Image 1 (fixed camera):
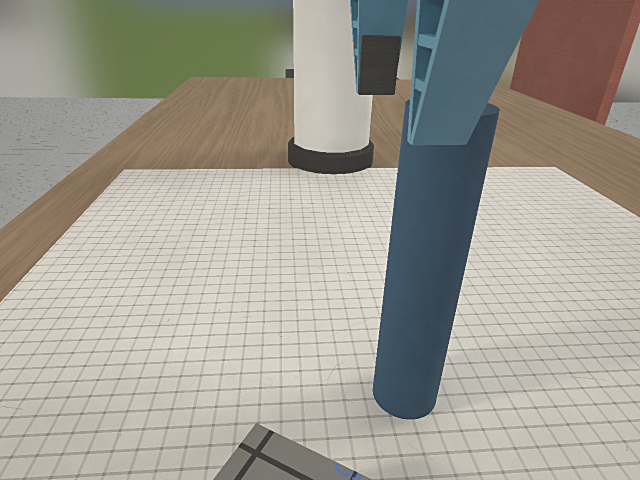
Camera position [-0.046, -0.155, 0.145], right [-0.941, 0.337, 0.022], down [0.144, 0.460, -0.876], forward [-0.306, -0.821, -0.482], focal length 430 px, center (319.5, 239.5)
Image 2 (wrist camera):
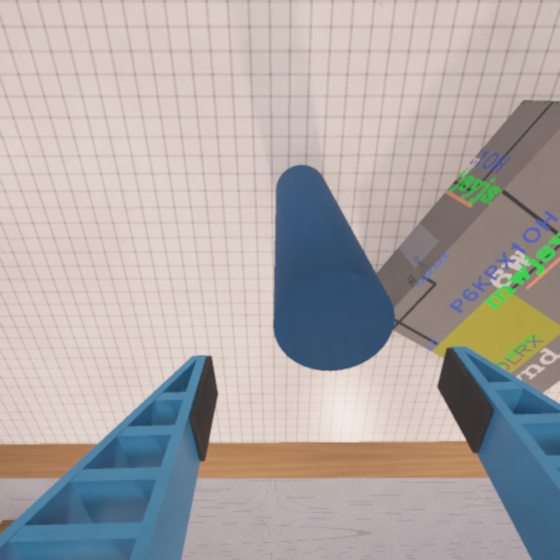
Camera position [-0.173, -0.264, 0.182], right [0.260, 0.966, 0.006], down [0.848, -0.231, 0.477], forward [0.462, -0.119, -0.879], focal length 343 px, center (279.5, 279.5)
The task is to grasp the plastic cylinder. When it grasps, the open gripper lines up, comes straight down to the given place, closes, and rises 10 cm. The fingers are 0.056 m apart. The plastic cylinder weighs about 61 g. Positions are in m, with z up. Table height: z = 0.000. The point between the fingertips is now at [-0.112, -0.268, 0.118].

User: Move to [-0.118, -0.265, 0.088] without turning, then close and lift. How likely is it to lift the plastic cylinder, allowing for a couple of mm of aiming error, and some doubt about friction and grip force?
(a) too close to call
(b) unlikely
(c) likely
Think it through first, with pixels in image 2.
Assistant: Open fingertips: [231, 289] and [409, 282]
Their height above the table: 0.088 m
Way in: clear.
The fingers overlap it by 0.032 m from their tips.
Width at the pads: 0.026 m
Once gripped, the pads press on it about 5° from head-on.
Weight: about 61 g
Center of mass: [310, 230], 0.009 m horizontally from the middle of where it's gripped
The pads can hold that.
Answer: c

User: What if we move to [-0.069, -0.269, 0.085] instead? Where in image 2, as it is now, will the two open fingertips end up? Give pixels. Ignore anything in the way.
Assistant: [263, 394] and [407, 390]

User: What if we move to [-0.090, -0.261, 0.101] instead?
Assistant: [266, 381] and [443, 375]

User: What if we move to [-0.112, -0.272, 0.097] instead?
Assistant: [214, 327] and [398, 321]

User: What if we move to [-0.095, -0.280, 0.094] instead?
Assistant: [209, 366] and [376, 360]
